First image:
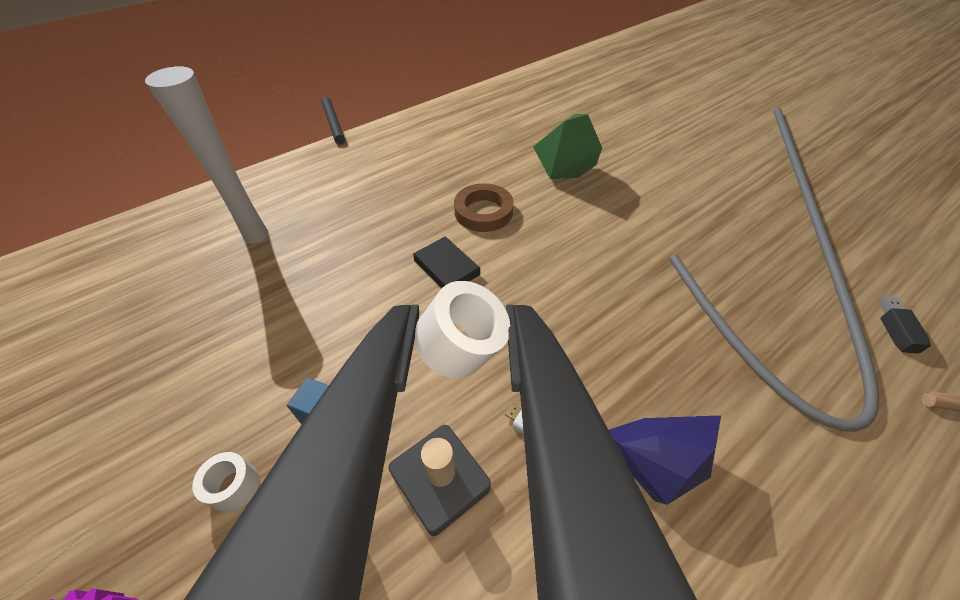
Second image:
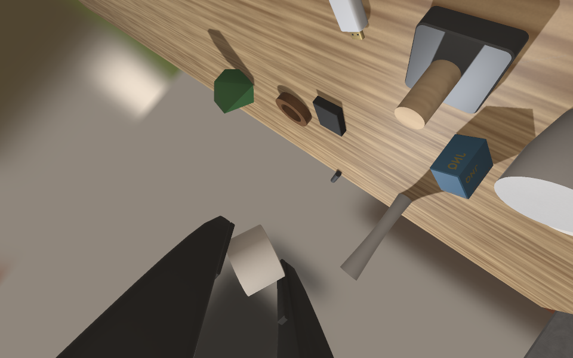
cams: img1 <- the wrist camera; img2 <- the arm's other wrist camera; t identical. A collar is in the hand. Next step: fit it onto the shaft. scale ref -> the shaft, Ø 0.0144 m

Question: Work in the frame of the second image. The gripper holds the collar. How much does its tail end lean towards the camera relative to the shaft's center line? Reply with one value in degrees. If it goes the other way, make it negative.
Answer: 14
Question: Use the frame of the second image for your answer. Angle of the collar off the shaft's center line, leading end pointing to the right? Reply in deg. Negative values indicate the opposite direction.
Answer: 24
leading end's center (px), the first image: (450, 342)
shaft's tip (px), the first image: (436, 453)
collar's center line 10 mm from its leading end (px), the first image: (463, 327)
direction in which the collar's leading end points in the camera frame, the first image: [-0.46, 0.51, 0.73]
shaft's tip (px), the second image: (409, 118)
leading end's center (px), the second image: (272, 249)
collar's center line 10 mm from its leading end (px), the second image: (251, 260)
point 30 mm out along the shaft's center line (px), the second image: (368, 171)
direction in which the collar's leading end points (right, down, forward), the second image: [0.88, -0.42, 0.22]
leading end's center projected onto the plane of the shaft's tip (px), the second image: (385, 104)
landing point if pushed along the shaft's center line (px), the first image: (460, 440)
